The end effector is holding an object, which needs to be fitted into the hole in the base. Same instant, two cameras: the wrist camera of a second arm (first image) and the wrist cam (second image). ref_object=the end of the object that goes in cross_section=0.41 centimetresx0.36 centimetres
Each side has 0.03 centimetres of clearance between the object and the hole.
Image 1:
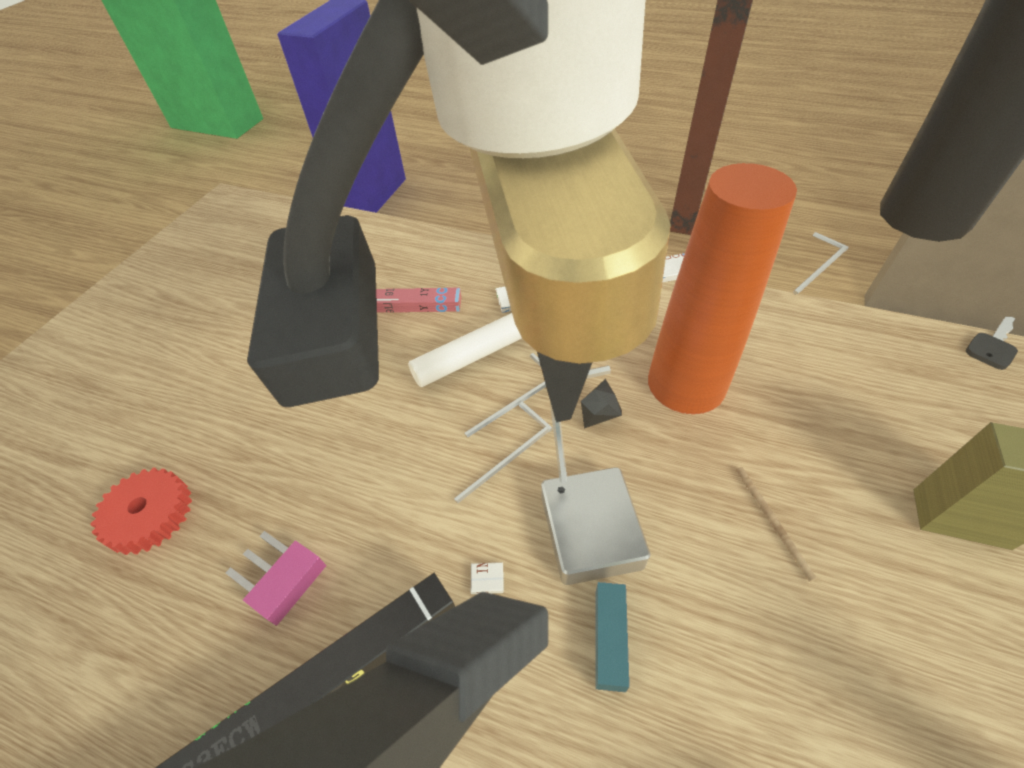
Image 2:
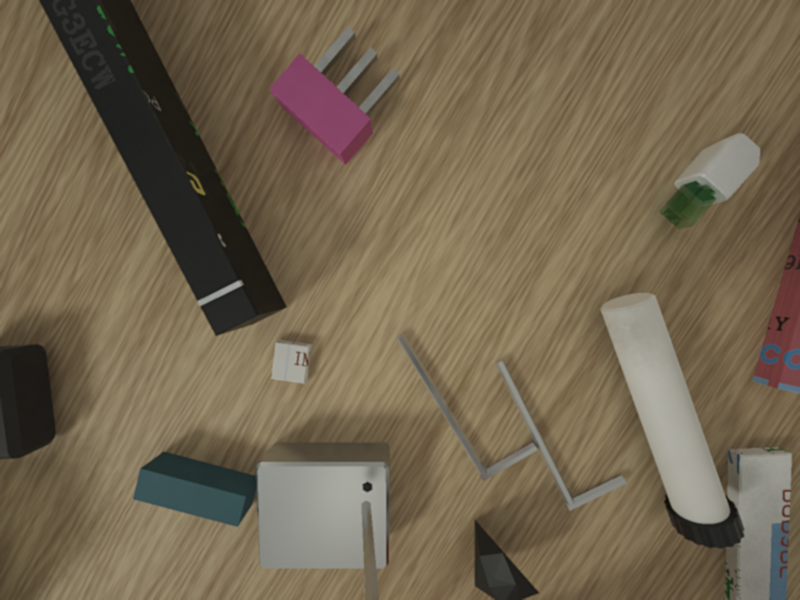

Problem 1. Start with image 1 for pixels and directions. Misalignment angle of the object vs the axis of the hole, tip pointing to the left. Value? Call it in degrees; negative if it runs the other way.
-6

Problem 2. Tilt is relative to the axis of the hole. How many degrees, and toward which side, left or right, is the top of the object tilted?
6 degrees, left

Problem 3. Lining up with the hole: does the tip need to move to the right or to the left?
left

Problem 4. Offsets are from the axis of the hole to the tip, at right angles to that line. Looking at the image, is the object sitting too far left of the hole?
No

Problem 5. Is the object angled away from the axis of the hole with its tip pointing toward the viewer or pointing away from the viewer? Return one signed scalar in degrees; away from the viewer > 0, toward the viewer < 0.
-7

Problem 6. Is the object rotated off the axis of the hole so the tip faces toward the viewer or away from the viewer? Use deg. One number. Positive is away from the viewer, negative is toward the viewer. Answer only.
-7

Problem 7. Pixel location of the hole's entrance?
(561, 490)

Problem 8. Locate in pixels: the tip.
(563, 480)

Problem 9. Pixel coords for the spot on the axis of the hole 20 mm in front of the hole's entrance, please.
(562, 472)

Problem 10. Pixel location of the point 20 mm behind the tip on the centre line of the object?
(560, 458)

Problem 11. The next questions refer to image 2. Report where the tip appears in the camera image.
(365, 505)

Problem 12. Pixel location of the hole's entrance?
(367, 487)

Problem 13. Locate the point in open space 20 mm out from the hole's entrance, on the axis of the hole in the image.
(361, 522)

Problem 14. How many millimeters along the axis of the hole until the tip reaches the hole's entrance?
9.5 mm

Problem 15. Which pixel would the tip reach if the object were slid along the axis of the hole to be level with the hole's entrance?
(368, 489)

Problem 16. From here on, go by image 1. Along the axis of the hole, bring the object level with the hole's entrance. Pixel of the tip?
(562, 489)
